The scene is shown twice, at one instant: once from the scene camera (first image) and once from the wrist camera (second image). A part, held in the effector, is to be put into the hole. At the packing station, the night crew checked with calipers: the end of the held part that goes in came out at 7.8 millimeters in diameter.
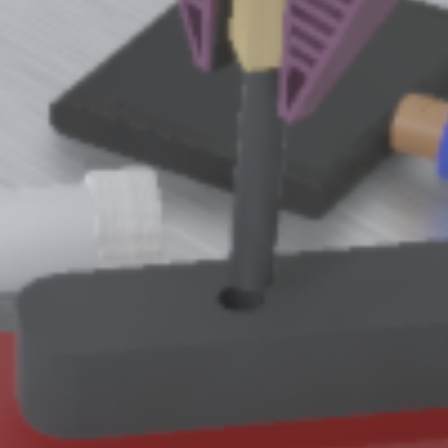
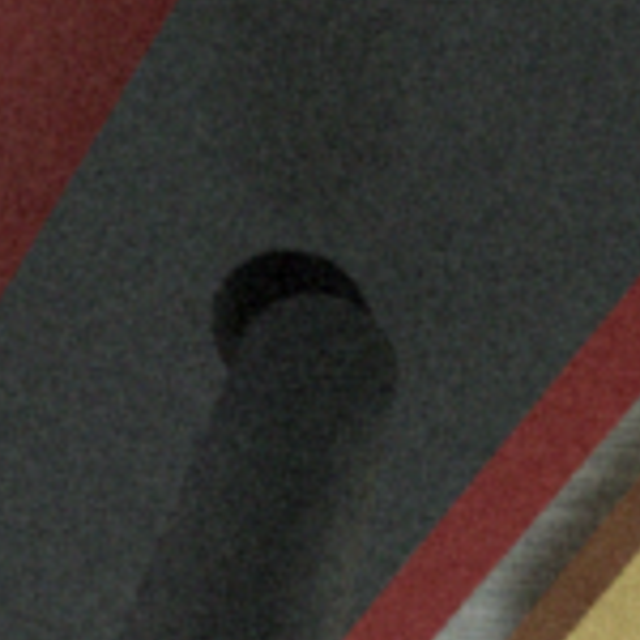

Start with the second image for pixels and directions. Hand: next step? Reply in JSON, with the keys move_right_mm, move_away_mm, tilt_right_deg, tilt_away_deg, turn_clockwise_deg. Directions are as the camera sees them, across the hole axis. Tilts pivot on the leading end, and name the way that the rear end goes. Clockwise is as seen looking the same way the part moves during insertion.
{"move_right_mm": -1.8, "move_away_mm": 0.5, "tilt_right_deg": 1, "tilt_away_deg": 2, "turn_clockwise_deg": 0}
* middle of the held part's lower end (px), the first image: (250, 279)
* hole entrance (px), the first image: (241, 298)
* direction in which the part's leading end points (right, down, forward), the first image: [0.03, 0.79, 0.61]
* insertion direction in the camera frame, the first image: [0.05, 0.78, 0.63]
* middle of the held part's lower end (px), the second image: (317, 374)
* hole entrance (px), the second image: (291, 328)
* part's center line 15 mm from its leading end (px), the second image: (273, 512)
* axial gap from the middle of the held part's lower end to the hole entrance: 5.0 mm
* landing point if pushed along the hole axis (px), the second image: (329, 331)
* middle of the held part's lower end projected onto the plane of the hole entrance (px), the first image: (248, 303)
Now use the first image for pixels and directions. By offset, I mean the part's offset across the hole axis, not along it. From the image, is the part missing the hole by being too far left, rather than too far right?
No
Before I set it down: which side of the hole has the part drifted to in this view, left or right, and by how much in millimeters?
Right, 1.3 millimeters
